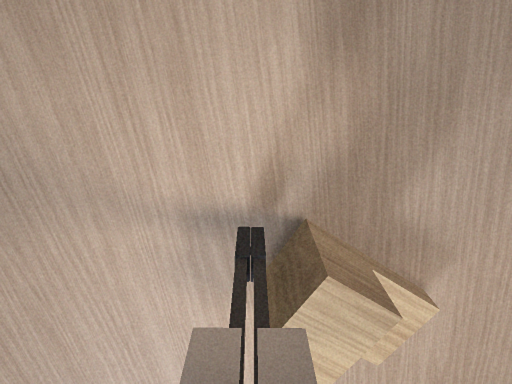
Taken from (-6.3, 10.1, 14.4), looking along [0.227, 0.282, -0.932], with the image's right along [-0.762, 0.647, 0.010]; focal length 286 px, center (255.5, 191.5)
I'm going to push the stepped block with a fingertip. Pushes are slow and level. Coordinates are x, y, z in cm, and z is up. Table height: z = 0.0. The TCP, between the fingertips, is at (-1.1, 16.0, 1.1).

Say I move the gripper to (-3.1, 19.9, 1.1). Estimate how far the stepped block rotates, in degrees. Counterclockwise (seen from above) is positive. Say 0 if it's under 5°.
-17

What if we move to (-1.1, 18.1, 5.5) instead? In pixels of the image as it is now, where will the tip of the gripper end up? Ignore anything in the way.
(284, 328)

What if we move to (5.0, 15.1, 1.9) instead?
(155, 299)
